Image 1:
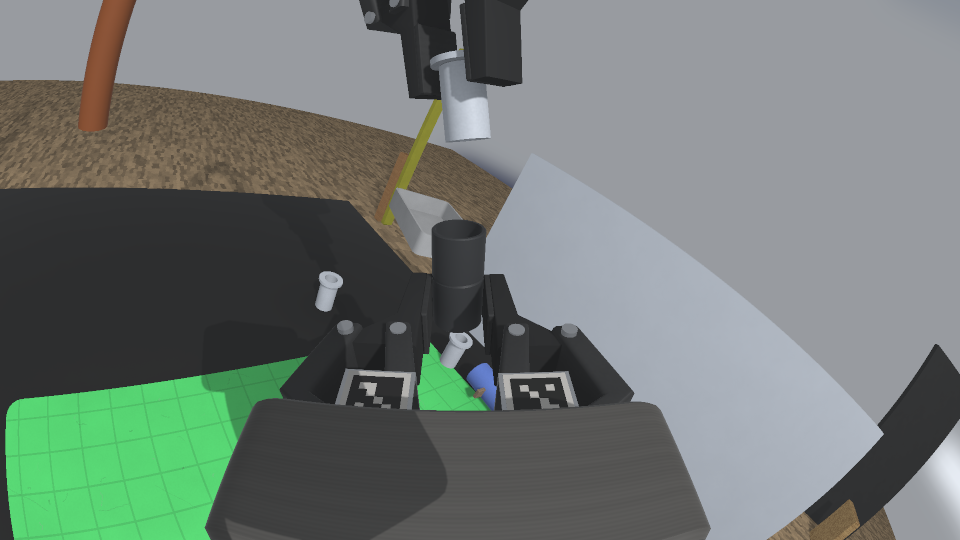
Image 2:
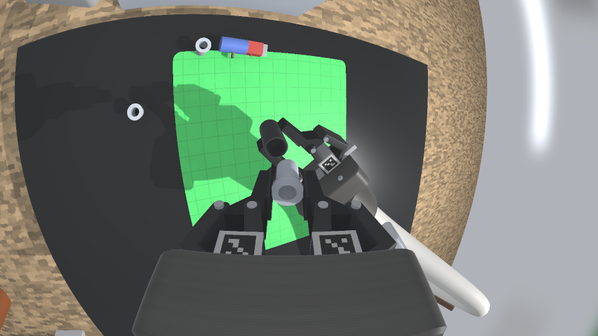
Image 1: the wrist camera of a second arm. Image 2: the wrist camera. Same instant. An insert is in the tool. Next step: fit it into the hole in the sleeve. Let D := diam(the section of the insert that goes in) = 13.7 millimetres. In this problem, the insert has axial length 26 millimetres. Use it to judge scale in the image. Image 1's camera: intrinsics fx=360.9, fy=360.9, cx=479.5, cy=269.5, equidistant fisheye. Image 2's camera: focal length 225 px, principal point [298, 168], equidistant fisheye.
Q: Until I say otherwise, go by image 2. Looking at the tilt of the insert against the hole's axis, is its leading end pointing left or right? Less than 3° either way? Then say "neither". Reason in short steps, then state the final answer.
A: Leading end at [287, 168]
20 mm back along its center line: [287, 186]
If it were straight, that would be at [295, 187]
The difference has a component of 6.6 px left
At about 1.76 px/mm, that's 6.6 / 1.76 = 3.8 mm
Its back end leans asin(3.8 / 20) = 11° that way, so its leading end points right
=> right
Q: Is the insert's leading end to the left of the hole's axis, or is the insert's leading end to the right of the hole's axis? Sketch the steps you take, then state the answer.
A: Leading end at [287, 168], hole at [276, 148]
Gap along the axis ≈ 29.4 mm
Pushed straight in, it lands at [279, 147]
Its miss has a component of 3.1 px right
Scale that way ≈ 1.34 px/mm
Offset = 3.1 / 1.34 = 2.3 mm
=> right
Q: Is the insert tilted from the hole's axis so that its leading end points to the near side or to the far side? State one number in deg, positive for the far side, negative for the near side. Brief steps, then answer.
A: Leading end at [287, 168]
20 mm back along its center line: [287, 186]
If it were straight, that would be at [295, 187]
The difference has a component of 3.1 px to the near side
At about 1.33 px/mm, that's 3.1 / 1.33 = 2.3 mm
Its back end leans asin(2.3 / 20) = 7° that way, so its leading end points to the far side
=> 7
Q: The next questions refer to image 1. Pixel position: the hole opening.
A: [458, 228]
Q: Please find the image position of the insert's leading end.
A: [468, 140]
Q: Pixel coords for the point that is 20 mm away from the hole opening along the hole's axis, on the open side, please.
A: [460, 169]
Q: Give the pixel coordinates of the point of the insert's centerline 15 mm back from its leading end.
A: [463, 91]
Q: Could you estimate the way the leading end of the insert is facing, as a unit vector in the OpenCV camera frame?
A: [0.09, 0.95, 0.31]
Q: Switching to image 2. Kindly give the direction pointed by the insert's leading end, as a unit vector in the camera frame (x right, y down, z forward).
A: [-0.04, -0.51, 0.86]
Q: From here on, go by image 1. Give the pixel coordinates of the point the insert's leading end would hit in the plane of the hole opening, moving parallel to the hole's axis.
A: [465, 230]
